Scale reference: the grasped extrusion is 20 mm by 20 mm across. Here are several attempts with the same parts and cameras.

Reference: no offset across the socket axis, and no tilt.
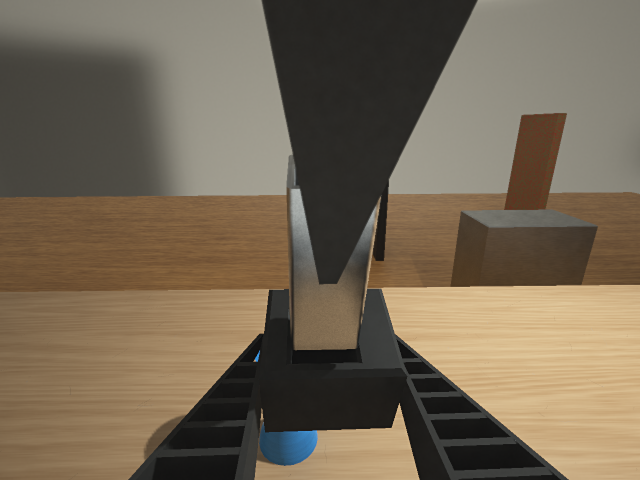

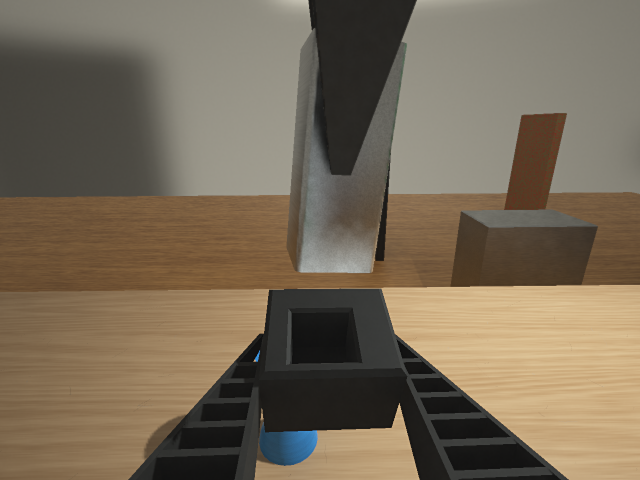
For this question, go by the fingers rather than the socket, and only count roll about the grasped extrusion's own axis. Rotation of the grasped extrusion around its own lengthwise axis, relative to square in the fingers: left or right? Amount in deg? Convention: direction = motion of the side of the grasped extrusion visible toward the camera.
7° right
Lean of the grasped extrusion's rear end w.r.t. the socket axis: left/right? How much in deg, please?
3° right
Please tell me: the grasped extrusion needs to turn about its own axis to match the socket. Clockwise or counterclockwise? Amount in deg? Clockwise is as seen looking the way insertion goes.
8° clockwise
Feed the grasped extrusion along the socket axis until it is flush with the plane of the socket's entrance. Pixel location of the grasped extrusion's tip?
(322, 333)

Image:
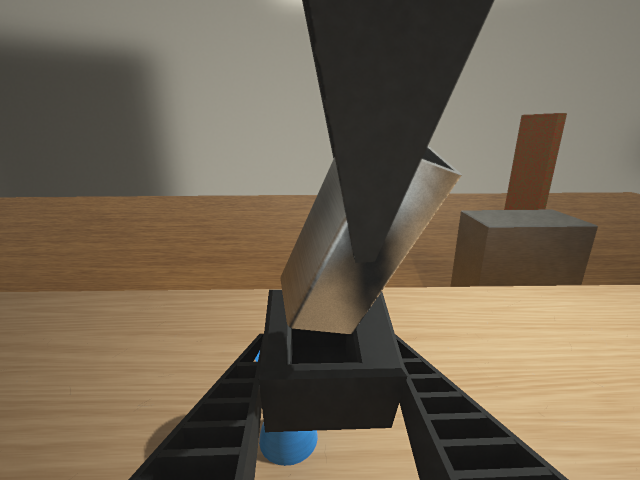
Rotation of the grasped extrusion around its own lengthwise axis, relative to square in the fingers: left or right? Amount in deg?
9° right
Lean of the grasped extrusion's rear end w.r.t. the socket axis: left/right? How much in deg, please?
21° right
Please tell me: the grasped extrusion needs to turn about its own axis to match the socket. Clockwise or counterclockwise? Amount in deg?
9° clockwise
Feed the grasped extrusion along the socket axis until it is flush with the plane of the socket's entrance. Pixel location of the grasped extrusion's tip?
(314, 338)

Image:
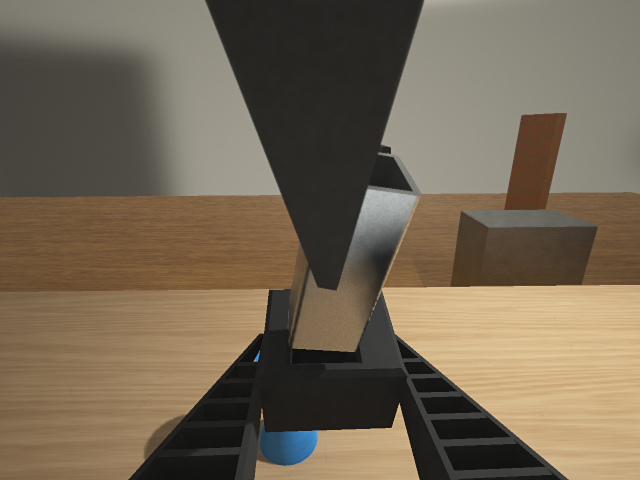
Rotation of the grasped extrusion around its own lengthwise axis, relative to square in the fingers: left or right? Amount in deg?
17° right
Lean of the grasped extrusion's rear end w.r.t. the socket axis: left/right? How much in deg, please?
9° right
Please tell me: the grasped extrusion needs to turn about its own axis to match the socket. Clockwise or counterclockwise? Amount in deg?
1° clockwise
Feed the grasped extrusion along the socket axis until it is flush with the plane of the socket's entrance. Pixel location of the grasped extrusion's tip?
(320, 339)
